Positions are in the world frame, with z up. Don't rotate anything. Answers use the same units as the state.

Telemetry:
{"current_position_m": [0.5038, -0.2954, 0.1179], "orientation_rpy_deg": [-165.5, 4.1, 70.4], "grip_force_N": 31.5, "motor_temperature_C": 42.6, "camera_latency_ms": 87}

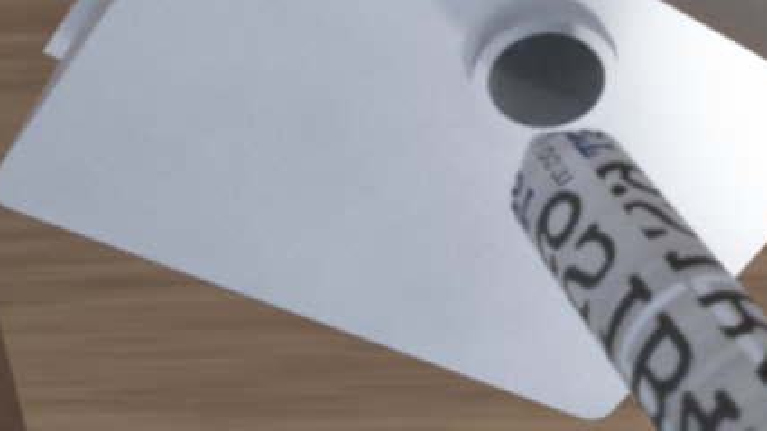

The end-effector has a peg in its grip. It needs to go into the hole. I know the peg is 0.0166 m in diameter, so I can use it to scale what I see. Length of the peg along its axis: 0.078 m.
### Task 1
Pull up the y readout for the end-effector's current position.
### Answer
-0.2954
